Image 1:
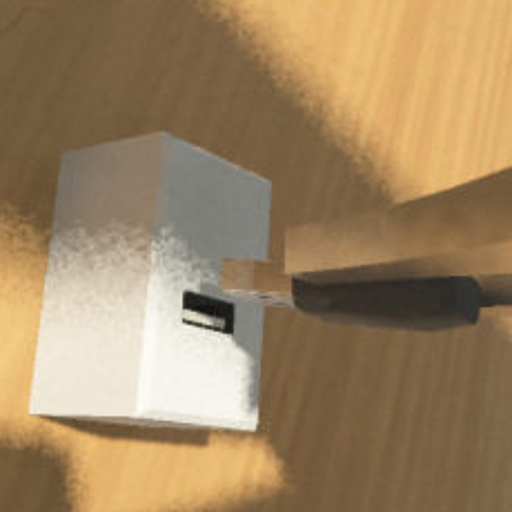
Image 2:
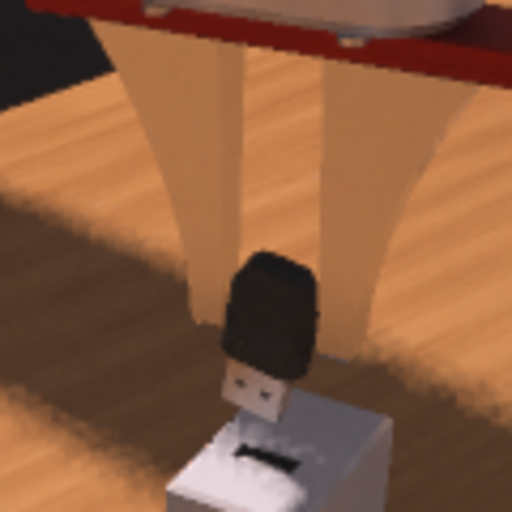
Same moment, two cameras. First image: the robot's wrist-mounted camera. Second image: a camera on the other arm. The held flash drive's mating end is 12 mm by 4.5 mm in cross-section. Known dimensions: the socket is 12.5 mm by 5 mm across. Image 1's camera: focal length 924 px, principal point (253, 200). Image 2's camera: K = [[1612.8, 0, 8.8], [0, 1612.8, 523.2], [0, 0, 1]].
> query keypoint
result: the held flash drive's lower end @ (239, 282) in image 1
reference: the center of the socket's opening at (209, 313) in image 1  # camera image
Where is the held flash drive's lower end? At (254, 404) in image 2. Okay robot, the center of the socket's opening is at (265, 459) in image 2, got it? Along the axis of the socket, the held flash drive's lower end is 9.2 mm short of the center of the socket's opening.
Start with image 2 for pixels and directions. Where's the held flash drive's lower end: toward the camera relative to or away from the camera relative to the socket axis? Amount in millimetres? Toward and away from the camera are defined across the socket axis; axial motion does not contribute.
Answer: away, 4.9 mm
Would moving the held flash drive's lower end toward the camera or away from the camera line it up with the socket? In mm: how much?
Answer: toward, 4.9 mm
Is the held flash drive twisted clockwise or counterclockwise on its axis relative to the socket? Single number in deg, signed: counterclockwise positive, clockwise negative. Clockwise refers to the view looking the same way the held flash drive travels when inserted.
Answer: -1
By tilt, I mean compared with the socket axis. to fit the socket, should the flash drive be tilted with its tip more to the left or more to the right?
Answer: right
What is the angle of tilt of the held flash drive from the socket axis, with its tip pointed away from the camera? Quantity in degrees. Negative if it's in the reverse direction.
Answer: 9
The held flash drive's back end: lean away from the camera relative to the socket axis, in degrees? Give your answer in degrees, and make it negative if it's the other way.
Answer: -9
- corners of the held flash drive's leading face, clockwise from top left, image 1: (222, 257), (260, 275), (256, 305), (217, 289)
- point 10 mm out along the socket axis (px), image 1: (262, 310)
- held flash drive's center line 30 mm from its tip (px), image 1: (444, 296)
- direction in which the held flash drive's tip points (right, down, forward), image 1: [-0.88, -0.02, 0.47]
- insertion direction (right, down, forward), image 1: [-0.80, 0.12, 0.59]
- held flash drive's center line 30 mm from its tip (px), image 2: (279, 282)
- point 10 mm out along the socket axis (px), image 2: (268, 416)
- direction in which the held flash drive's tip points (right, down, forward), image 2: [-0.03, 0.66, 0.75]
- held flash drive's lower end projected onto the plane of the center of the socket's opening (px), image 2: (252, 443)
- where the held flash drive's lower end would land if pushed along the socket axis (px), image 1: (191, 286)
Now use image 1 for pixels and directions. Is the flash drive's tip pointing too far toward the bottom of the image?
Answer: No
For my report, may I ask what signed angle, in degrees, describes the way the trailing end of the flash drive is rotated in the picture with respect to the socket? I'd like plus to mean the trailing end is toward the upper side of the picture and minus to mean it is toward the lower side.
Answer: -7°
